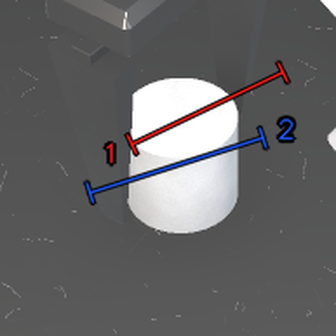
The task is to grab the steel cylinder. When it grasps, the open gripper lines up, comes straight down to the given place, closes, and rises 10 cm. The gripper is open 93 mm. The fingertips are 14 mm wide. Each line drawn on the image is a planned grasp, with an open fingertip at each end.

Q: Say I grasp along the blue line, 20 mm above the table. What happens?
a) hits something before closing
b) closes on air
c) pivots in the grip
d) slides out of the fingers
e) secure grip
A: e
